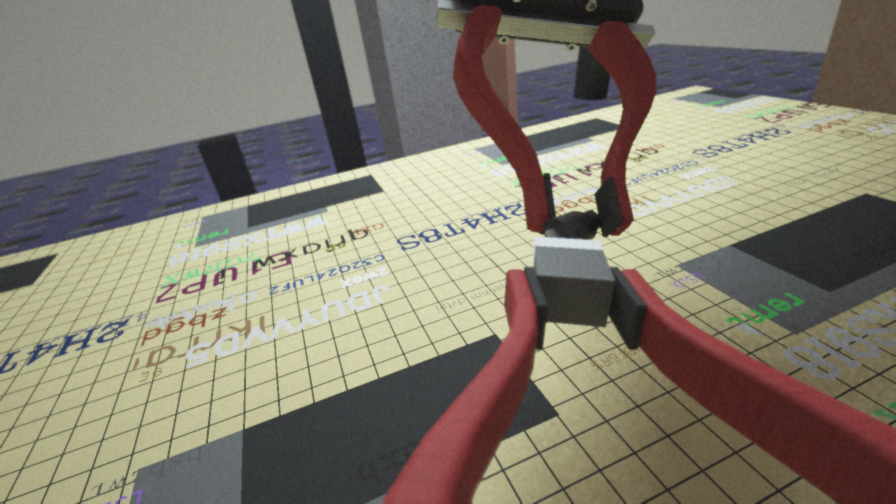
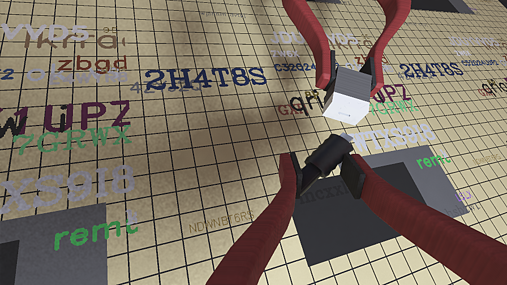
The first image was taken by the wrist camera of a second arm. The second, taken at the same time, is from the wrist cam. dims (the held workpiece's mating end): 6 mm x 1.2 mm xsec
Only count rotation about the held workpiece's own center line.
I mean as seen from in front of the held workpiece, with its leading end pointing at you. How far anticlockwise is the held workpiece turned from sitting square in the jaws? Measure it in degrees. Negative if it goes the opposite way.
-25
